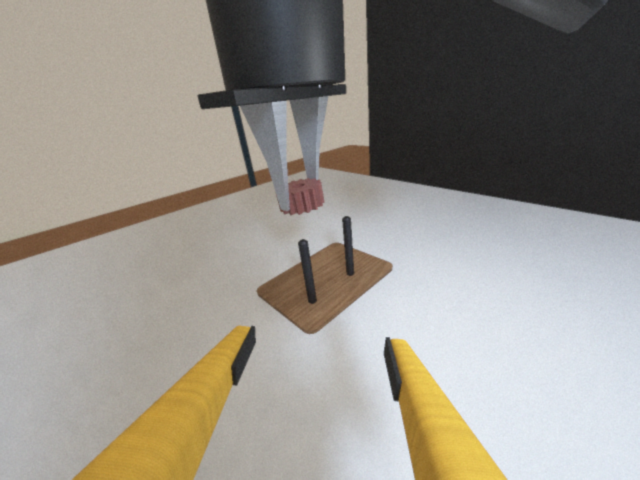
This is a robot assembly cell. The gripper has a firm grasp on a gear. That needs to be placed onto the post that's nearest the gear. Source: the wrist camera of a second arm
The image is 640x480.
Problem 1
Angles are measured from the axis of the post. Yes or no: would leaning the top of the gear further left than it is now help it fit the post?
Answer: no

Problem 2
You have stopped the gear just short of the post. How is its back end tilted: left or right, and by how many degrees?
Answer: Left, 3.2°

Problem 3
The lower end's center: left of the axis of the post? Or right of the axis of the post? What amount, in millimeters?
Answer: right, 3.7 mm

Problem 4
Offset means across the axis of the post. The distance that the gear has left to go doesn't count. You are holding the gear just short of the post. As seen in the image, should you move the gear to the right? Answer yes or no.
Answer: No

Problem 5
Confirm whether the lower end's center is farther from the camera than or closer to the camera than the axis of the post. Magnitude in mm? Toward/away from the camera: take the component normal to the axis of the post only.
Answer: farther, 2.1 mm

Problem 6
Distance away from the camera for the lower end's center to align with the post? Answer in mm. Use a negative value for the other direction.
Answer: -2.1

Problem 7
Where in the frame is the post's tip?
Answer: [302, 240]

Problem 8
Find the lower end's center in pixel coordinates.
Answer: [302, 205]

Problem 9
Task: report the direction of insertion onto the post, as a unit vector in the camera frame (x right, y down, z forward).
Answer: [0.12, 0.87, 0.48]

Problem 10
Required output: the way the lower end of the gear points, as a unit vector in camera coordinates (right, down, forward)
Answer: [0.17, 0.86, 0.48]

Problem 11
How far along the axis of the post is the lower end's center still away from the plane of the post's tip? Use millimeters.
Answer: 25.3 mm

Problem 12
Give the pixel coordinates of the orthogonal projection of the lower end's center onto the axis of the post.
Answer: [297, 207]

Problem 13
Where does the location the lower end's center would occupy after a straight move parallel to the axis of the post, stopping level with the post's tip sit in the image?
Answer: [307, 238]
